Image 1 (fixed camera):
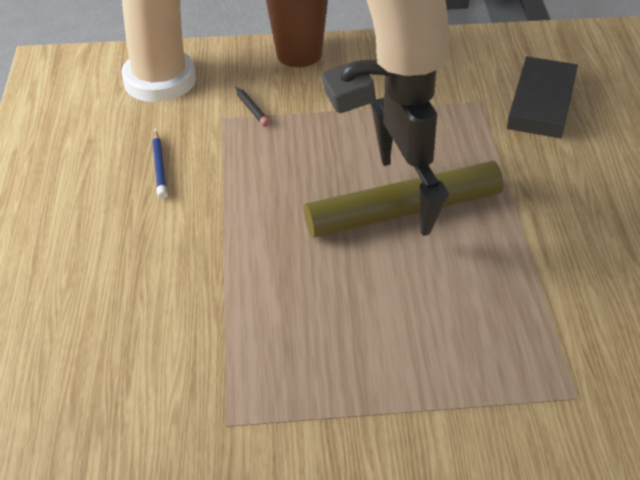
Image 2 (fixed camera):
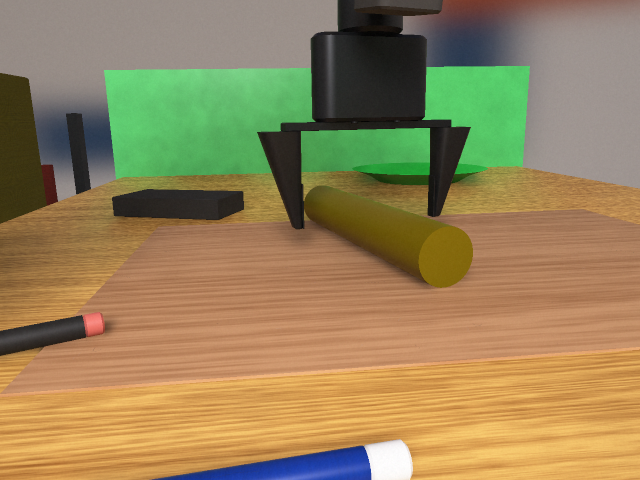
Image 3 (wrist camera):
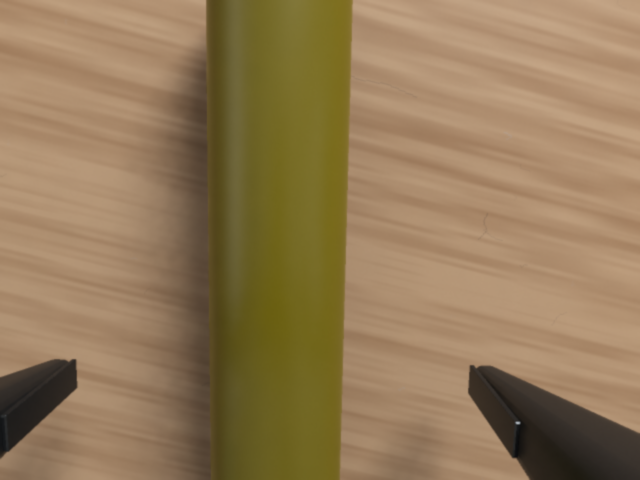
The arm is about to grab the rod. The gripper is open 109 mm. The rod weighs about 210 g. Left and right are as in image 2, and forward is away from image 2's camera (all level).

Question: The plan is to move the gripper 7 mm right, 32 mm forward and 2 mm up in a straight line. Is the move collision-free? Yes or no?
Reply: Yes
